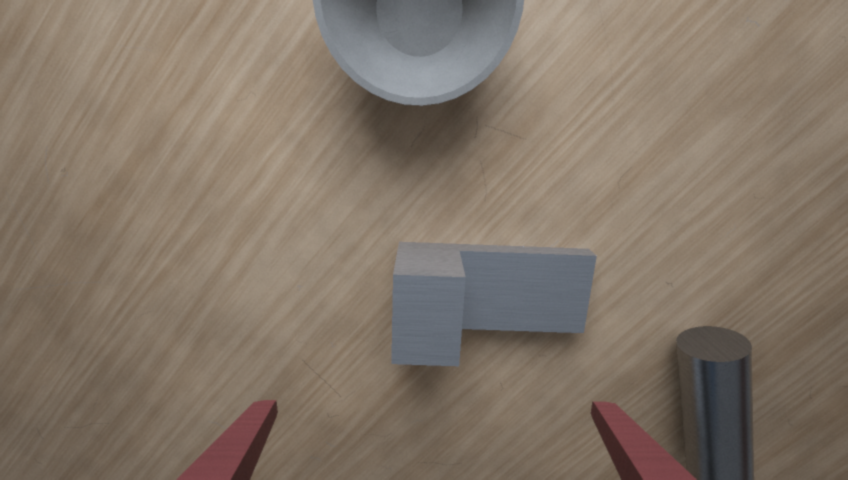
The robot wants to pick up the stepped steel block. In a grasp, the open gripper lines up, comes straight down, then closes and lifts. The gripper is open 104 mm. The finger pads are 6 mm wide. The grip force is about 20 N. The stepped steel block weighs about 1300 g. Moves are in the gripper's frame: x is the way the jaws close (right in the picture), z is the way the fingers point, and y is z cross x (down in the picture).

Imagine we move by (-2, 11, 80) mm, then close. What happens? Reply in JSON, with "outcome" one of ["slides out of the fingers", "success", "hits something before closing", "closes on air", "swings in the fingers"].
{"outcome": "closes on air"}

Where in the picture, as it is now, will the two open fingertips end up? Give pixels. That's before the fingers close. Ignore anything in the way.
(325, 321) and (527, 321)

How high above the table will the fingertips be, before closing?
59 mm

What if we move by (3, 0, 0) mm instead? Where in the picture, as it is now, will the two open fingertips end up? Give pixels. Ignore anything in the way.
(286, 406) and (601, 407)
